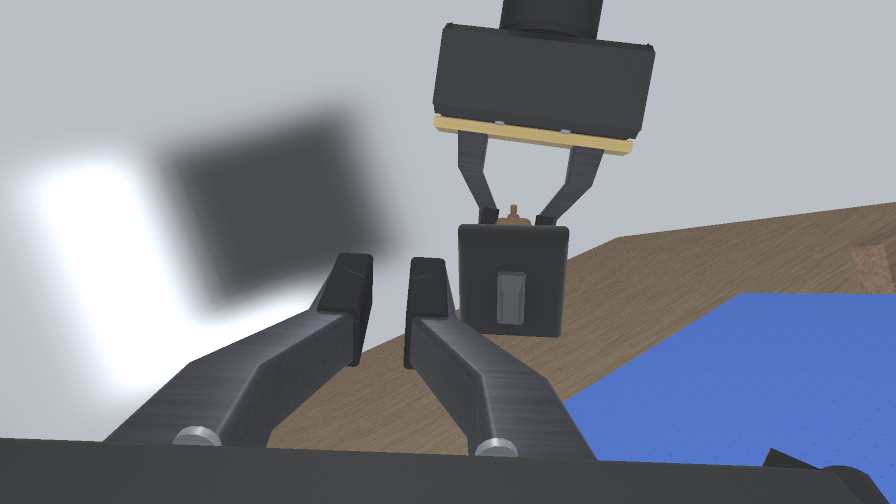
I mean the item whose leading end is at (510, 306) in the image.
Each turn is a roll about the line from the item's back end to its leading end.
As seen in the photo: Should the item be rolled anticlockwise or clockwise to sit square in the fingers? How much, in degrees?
Clockwise, 7.2°
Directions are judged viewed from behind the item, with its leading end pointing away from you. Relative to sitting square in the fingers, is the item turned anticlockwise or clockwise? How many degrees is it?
Clockwise, 7.2°
